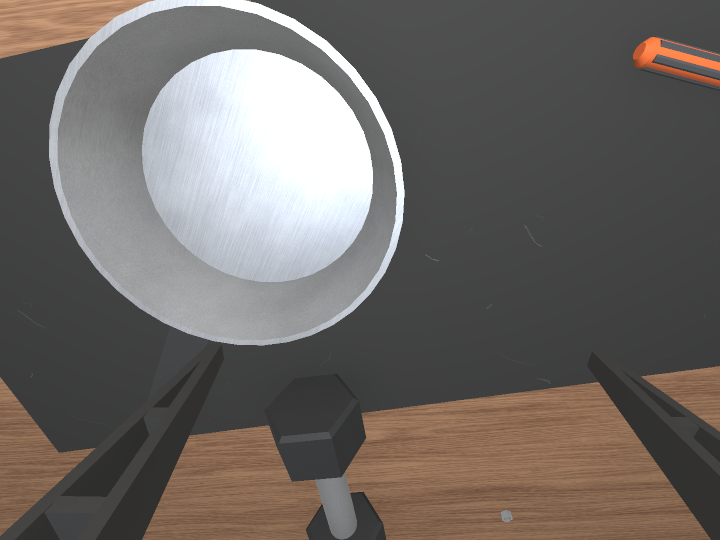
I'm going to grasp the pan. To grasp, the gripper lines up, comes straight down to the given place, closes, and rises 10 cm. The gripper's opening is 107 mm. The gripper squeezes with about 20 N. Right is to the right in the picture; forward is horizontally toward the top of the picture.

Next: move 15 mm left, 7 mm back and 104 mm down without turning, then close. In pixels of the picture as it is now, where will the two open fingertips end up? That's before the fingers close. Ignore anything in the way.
(262, 242) and (455, 245)

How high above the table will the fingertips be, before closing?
34 mm

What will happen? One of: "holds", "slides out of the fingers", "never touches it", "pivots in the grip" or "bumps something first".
pivots in the grip

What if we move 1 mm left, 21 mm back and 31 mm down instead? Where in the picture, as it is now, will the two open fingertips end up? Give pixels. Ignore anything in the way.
(255, 345) and (529, 350)

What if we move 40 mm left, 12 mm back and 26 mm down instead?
(143, 333) and (432, 339)

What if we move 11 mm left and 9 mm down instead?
(196, 331) and (536, 338)

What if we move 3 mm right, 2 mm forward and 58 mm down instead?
(275, 261) and (524, 266)
